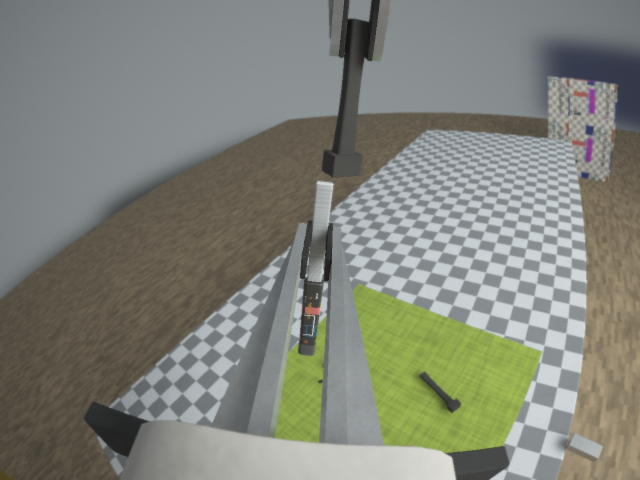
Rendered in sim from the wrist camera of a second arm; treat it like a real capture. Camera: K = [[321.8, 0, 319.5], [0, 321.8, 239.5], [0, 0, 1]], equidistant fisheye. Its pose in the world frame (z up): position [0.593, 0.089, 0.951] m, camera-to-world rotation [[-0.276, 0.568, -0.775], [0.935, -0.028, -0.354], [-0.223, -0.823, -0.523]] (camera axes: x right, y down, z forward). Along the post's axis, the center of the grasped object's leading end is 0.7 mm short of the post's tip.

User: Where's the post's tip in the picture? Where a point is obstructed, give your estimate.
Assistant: (324, 182)
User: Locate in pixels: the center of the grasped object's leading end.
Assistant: (340, 173)
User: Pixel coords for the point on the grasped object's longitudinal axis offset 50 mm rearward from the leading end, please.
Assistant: (353, 68)
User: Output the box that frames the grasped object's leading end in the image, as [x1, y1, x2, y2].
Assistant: [321, 168, 360, 177]
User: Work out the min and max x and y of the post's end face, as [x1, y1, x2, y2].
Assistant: [317, 181, 332, 184]
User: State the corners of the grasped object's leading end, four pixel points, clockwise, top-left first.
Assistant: (321, 170), (348, 168), (360, 175), (332, 177)
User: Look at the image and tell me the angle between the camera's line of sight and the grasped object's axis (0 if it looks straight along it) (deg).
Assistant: 72°
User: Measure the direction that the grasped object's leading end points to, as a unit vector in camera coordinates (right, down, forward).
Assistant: [-0.09, 0.86, 0.50]
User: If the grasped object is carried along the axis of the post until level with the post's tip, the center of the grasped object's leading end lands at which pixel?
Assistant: (340, 174)
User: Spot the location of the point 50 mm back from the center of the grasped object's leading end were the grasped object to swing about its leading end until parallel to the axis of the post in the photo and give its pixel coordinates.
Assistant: (354, 69)
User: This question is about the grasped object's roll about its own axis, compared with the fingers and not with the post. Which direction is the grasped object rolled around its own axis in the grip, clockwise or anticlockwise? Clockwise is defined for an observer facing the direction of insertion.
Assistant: anticlockwise
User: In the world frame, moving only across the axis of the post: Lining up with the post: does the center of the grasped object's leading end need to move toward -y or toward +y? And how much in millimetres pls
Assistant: -y, 3.6 mm
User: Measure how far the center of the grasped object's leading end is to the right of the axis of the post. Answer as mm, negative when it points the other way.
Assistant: 6.9
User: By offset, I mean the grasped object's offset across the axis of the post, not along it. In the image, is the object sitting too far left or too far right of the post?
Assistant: Right
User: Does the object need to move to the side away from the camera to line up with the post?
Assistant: No
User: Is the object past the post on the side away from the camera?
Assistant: Yes
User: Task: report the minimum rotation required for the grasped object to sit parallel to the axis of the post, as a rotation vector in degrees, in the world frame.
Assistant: [-1, 2, -1]
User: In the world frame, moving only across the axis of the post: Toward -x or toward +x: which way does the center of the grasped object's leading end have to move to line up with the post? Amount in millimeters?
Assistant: +x, 14.2 mm
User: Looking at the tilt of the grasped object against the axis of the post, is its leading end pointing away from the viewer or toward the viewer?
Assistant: toward
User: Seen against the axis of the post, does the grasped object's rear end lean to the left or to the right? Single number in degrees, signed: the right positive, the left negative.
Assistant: 0
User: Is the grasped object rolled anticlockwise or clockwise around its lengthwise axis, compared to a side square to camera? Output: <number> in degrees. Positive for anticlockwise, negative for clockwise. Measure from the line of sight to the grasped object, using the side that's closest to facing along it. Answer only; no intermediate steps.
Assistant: 33
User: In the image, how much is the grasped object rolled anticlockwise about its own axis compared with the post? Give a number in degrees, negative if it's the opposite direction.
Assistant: 31
